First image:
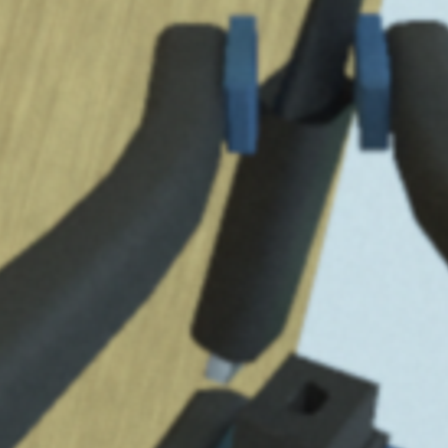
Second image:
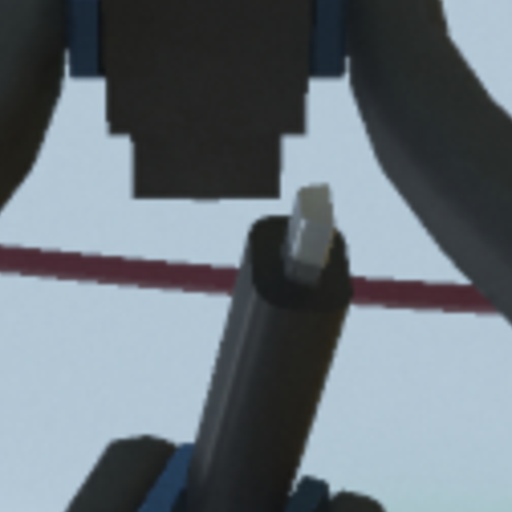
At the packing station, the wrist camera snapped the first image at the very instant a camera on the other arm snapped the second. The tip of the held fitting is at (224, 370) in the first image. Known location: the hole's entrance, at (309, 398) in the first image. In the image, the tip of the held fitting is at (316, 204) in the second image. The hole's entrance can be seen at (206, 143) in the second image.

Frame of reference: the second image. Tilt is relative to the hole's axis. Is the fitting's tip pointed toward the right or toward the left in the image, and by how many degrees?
Toward the right, 10°

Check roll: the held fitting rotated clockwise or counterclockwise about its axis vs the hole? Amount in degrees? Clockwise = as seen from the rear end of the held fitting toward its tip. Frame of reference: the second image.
Clockwise, 3°

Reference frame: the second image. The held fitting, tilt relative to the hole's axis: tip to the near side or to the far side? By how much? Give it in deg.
Far side, 1°

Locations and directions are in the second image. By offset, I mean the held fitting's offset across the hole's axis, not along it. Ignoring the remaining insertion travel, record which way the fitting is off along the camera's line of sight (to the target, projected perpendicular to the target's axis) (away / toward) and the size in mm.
Toward, 3.3 mm

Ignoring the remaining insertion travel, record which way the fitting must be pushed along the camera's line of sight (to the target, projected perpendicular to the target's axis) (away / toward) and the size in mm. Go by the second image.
Away, 3.3 mm

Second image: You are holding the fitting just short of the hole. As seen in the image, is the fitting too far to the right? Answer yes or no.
Yes
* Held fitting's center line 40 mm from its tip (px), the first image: (324, 41)
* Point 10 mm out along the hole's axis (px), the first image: (319, 320)
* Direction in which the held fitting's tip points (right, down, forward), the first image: [-0.23, 0.88, 0.42]
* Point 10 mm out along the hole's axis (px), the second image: (206, 242)
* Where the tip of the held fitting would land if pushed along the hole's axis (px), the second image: (317, 176)
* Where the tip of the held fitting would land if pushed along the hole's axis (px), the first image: (223, 391)
